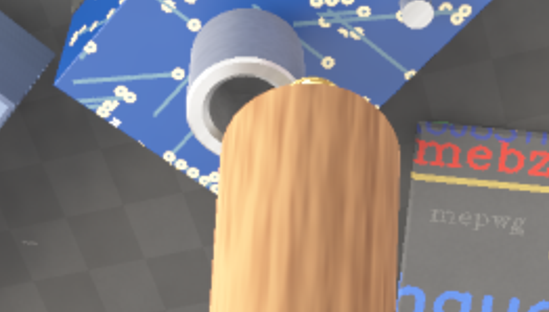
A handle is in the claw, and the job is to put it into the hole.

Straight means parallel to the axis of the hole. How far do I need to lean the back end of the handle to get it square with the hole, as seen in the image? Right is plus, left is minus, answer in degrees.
3°
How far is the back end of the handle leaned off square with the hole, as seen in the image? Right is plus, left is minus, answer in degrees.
-3°
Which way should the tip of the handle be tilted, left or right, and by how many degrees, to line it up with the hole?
Left, 3 degrees
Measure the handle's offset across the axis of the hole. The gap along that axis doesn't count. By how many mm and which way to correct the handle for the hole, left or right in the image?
8.0 mm left
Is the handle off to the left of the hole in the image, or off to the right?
It's off to the right.
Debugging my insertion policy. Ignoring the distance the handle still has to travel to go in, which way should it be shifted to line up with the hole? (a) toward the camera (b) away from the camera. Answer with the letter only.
b
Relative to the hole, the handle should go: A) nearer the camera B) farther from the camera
B
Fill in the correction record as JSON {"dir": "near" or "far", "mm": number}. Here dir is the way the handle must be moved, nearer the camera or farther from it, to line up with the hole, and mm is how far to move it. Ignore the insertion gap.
{"dir": "far", "mm": 1.8}
